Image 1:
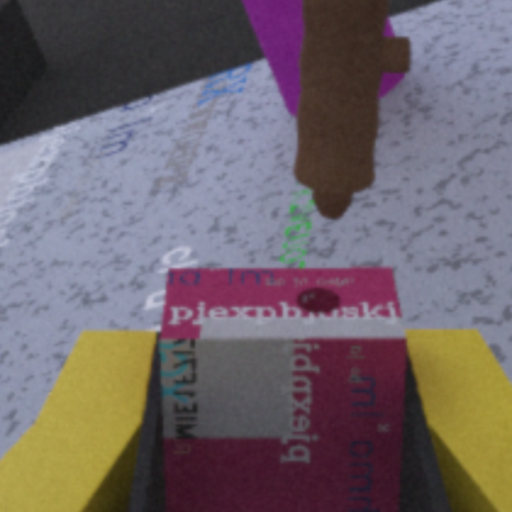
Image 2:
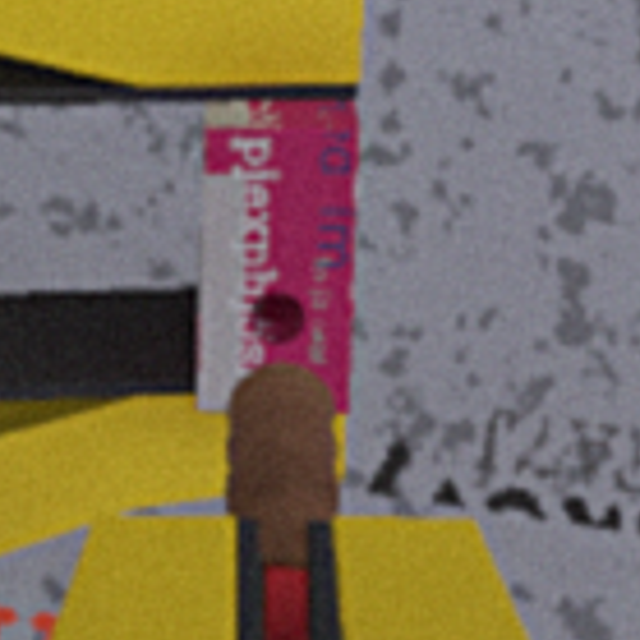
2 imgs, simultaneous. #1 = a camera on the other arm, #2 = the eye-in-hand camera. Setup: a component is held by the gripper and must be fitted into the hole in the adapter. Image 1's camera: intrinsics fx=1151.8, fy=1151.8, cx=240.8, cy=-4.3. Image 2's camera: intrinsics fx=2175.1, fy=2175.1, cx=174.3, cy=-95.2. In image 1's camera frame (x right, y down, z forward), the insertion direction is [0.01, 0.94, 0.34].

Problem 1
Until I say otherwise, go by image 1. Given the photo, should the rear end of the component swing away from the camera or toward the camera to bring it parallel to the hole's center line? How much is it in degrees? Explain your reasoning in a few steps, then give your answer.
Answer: Tip at [331, 212]
20 mm back along its center line: [343, 35]
If it were straight, that would be at [335, 34]
The difference has a component of 0.8 px toward the camera
At about 3.81 px/mm, that's 0.8 / 3.81 = 0.2 mm
Its rear end leans asin(0.2 / 20) = 1° that way, so its tip points away from the camera
Answer: Away, 1 degree
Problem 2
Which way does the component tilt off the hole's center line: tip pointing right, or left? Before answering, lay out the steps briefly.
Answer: Tip at [331, 212]
20 mm back along its center line: [343, 35]
If it were straight, that would be at [335, 34]
The difference has a component of 7.9 px right
At about 10.22 px/mm, that's 7.9 / 10.22 = 0.8 mm
Its rear end leans asin(0.8 / 20) = 2° that way, so its tip points left
Answer: Left
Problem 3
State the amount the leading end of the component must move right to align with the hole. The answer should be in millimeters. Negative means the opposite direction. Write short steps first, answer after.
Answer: Tip at [331, 212], hole at [318, 300]
Gap along the axis ≈ 10.7 mm
Pushed straight in, it lands at [329, 300]
Its miss has a component of 11.1 px right
Scale that way ≈ 9.34 px/mm
Offset = 11.1 / 9.34 = 1.2 mm
Answer: -1.2
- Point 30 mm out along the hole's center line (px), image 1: [323, 41]
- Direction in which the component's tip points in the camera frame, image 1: [-0.03, 0.93, 0.35]
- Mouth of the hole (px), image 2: [277, 318]
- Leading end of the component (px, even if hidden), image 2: [280, 385]
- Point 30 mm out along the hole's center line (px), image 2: [286, 484]
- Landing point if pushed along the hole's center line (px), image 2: [277, 331]
